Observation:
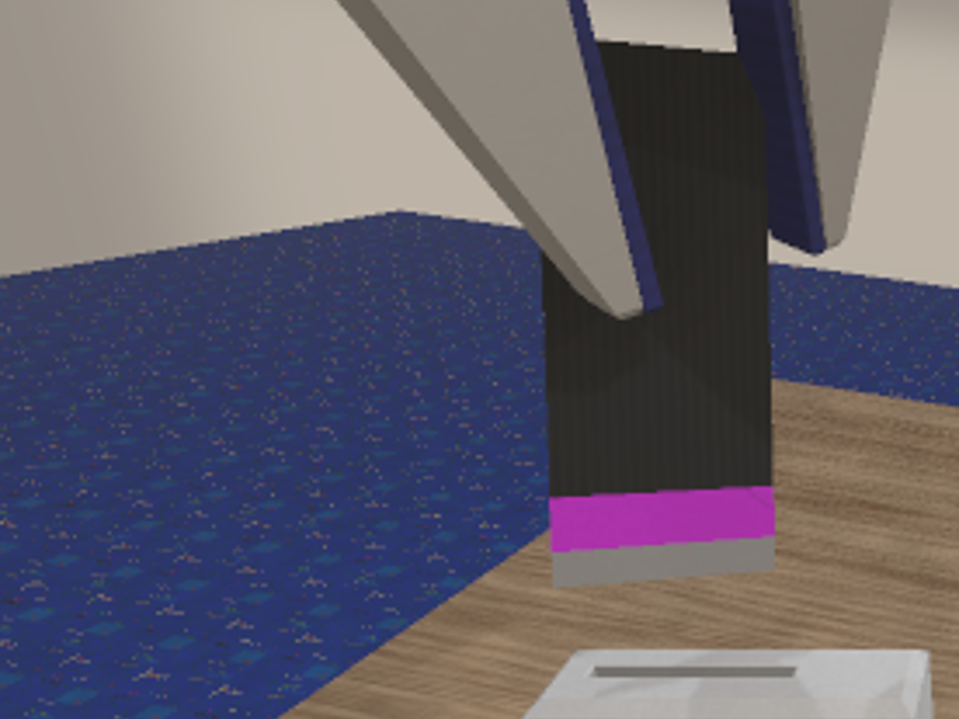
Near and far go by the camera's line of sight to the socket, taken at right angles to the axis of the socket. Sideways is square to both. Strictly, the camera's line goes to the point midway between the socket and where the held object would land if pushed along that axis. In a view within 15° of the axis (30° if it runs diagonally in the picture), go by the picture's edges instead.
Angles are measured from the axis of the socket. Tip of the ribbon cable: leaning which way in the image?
Left

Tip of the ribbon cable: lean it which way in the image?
Right

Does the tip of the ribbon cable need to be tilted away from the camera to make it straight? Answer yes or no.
yes

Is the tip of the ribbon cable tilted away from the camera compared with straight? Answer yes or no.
no

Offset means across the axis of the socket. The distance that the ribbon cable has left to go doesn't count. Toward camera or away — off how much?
2.3 mm away from the camera.

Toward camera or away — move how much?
2.3 mm toward the camera.
